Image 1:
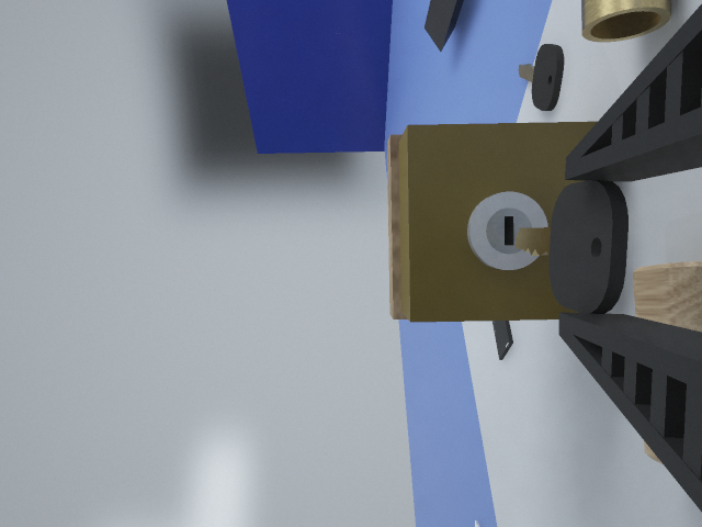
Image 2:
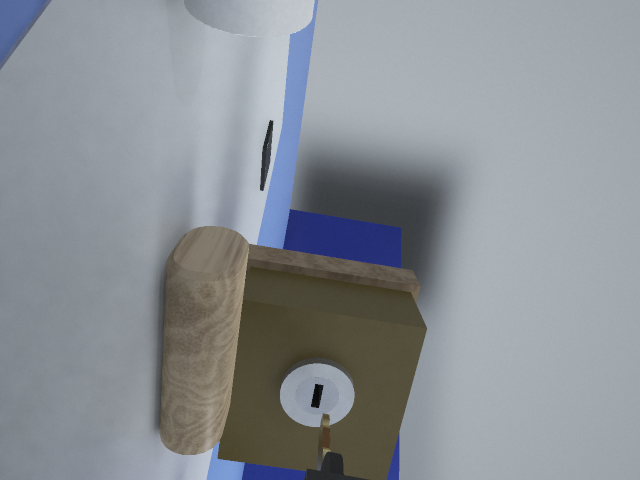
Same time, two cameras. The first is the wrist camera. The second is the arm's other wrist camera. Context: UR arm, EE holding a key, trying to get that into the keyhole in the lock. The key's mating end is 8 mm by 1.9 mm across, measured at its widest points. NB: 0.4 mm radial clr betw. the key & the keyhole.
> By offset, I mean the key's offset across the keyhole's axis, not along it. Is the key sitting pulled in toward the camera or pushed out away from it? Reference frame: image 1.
Pulled in toward the camera, 1.9 mm.

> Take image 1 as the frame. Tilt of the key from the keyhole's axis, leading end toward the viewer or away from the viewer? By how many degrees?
toward, 2°

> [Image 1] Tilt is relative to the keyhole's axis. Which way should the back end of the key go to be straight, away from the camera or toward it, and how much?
Toward the camera, 2 degrees.

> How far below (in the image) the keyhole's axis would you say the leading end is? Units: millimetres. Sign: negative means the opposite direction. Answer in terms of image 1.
+3.5

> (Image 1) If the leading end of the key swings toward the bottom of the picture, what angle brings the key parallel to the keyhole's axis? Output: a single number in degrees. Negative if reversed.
+2

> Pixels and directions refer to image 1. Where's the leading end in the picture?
[518, 242]

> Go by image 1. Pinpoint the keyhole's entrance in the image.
[509, 231]

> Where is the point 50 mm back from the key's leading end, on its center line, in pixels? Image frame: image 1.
[618, 249]

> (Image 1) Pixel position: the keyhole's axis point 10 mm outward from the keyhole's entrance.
[520, 230]

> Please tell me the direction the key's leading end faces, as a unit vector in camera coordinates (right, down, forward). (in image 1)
[-0.04, -0.06, 1.00]

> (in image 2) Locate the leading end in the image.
[325, 417]

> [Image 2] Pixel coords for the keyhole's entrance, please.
[317, 396]

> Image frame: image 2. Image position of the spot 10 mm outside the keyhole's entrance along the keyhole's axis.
[317, 416]

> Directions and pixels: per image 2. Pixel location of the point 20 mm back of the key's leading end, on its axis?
[324, 468]

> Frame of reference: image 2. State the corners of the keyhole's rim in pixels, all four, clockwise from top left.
[315, 383], [323, 385], [319, 408], [310, 406]

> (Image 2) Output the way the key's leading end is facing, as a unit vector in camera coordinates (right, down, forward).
[0.02, -0.27, 0.96]

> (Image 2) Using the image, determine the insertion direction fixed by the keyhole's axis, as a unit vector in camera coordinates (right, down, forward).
[0.00, -0.31, 0.95]

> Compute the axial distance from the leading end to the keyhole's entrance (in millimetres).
14.2 mm

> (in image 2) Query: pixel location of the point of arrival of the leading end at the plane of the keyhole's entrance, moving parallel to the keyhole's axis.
[324, 387]

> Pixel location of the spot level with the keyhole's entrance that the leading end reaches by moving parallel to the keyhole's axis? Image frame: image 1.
[503, 242]
